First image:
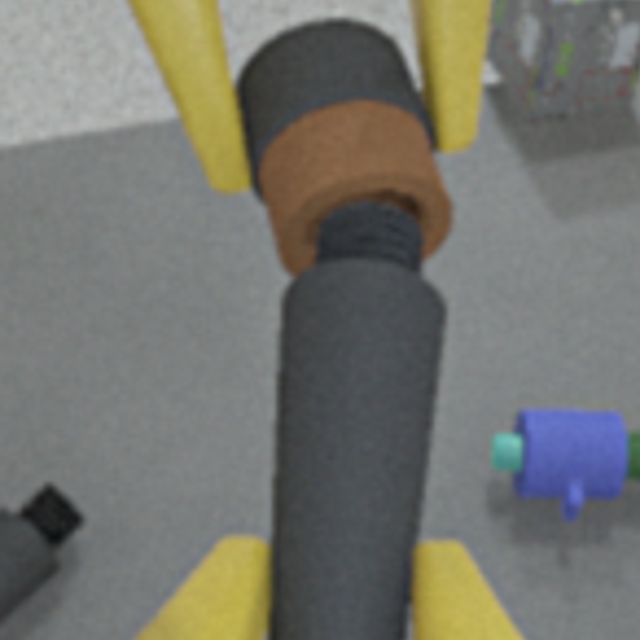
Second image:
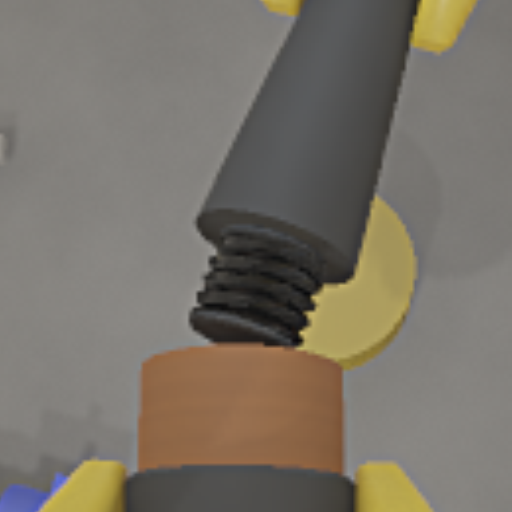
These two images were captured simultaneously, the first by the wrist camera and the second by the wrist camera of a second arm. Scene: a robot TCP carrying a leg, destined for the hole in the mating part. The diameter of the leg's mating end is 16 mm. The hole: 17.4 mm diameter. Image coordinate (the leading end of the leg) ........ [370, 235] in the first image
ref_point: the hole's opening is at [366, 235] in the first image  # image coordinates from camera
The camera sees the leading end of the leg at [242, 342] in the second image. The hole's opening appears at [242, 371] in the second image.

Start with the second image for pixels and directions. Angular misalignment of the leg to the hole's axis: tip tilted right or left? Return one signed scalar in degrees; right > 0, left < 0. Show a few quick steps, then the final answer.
Tip at [242, 342]
50 mm back along its center line: [352, 36]
If it were straight, that would be at [252, 26]
The difference has a component of 99.8 px right
At about 6.61 px/mm, that's 99.8 / 6.61 = 15.1 mm
Its tail end leans asin(15.1 / 50) = 18° that way, so its tip points left
Answer: -18
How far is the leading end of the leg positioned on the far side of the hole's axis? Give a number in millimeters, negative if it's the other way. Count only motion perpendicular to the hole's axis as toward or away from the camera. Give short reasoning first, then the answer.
The second image: tip at [242, 342], hole at [242, 371]
The first image: tip at [370, 235], hole at [366, 235]
Let g be the gap along the axis, d the offset away from the second image's camera, and s the offset to the right in the second image
s ≈ -0.1 mm
In the second image it looks 3.9 mm out along the axis: 0.97 g - 0.24 d = 3.9
In the first image it looks 0.2 mm out along the axis: 0.79 g + 0.6 d - 0.08 s = 0.2
Solving: g = 3.1 mm, d = -3.8 mm
Answer: -3.8
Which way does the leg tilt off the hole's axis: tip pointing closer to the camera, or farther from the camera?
farther
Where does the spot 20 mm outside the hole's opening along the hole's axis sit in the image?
[245, 234]
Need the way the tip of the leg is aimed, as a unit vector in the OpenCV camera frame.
[-0.30, 0.93, -0.23]
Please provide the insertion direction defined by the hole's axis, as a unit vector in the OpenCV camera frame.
[0.00, 0.97, -0.25]
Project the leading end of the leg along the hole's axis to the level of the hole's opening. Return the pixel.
[241, 365]
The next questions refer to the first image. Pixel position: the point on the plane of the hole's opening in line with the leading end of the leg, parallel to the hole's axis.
[365, 219]
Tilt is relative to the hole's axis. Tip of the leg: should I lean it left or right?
Left.
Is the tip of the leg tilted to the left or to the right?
The tip is tilted to the right.
